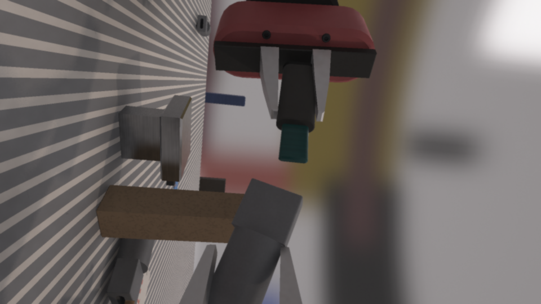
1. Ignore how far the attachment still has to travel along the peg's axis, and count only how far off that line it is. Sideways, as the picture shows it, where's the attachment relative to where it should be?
Too far left
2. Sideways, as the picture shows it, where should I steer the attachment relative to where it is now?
Further right
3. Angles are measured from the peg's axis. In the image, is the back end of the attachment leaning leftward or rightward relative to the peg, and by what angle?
Leftward, 17°
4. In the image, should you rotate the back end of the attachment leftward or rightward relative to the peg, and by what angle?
Rightward, 17°
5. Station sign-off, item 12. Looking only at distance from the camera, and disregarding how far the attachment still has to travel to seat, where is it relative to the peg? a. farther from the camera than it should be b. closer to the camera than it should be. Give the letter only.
a
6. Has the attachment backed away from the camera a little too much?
Yes
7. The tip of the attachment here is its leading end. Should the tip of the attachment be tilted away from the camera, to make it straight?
Yes
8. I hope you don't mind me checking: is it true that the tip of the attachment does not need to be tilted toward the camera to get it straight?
Yes
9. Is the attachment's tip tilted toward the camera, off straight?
Yes.
